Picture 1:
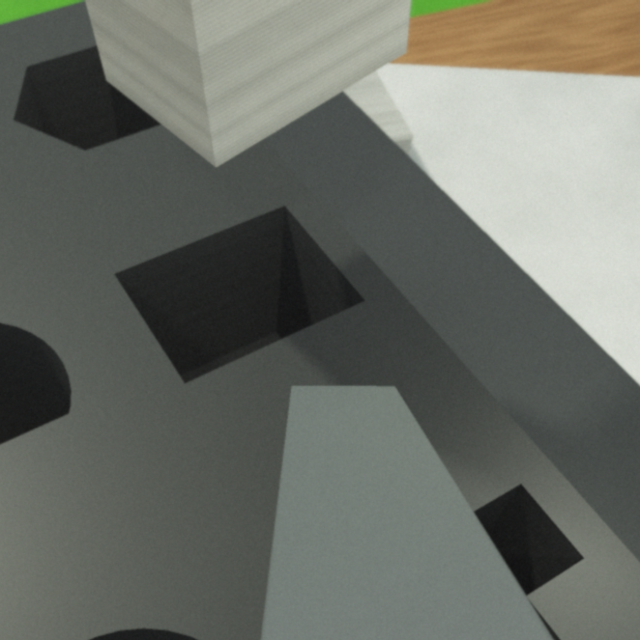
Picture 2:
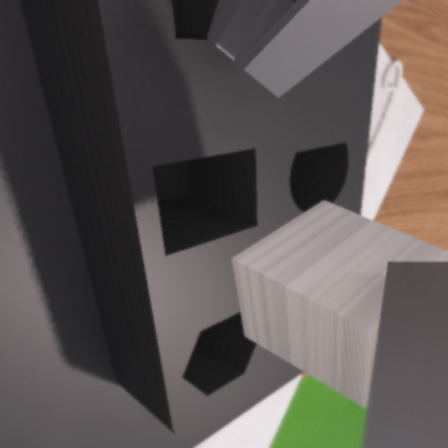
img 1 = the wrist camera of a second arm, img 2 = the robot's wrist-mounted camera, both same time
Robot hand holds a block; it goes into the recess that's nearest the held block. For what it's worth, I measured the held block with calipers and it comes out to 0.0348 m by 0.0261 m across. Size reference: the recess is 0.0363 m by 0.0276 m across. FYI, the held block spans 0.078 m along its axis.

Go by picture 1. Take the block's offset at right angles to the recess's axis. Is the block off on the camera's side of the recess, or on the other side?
the other side
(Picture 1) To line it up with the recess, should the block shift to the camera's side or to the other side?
the camera's side
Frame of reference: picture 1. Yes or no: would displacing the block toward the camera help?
Yes
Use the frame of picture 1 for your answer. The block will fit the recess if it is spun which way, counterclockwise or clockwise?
clockwise
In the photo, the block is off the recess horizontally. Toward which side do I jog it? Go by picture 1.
The left side
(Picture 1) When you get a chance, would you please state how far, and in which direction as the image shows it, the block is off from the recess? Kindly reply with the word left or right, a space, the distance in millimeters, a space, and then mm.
right 2.3 mm
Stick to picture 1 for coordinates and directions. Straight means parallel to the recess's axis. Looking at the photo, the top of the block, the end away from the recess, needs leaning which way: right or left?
right
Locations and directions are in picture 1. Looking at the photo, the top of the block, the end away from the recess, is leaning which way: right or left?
left
